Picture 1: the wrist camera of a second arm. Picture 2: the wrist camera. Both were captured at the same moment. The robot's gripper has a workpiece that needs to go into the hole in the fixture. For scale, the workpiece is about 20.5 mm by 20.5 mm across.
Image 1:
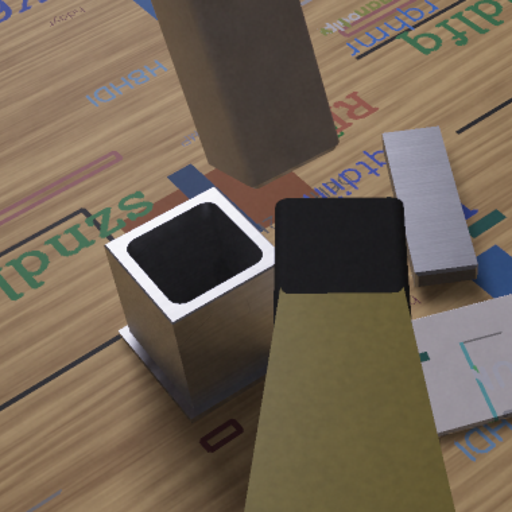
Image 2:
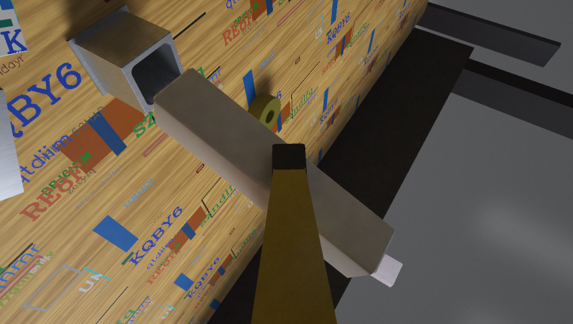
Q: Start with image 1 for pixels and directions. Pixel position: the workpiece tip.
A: x=274, y=157
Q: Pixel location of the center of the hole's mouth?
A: x=194, y=251
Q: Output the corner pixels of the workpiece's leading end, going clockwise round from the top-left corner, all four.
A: x=214, y=166, x=290, y=128, x=336, y=148, x=256, y=189
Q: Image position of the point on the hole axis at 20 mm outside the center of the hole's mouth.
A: x=179, y=183
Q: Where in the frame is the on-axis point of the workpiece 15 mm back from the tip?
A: x=251, y=86
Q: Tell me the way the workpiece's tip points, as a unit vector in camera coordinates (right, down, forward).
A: [0.26, 0.80, 0.54]
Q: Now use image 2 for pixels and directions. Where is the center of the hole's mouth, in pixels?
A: x=158, y=74
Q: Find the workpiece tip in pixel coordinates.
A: x=171, y=95
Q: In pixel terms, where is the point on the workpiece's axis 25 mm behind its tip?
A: x=222, y=136
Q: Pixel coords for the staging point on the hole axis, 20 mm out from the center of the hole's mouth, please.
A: x=190, y=91
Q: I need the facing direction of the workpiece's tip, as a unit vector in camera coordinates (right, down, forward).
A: [-0.78, -0.63, -0.01]
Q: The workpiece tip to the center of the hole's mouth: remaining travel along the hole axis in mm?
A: 28.8 mm
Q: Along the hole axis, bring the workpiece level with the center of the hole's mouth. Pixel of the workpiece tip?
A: x=121, y=68
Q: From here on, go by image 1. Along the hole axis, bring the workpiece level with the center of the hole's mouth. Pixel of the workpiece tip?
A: x=286, y=258
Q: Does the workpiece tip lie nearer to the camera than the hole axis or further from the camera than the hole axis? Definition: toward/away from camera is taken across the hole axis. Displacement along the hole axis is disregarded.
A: Nearer
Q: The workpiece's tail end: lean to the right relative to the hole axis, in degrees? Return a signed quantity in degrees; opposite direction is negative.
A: -8.9
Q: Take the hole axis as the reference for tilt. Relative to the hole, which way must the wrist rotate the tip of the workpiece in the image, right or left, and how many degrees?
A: Left, 8.9 degrees
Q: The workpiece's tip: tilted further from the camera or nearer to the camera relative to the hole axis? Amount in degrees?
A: 19.3 deg nearer
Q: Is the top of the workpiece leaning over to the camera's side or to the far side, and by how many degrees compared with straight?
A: To the far side, 19.3 degrees.
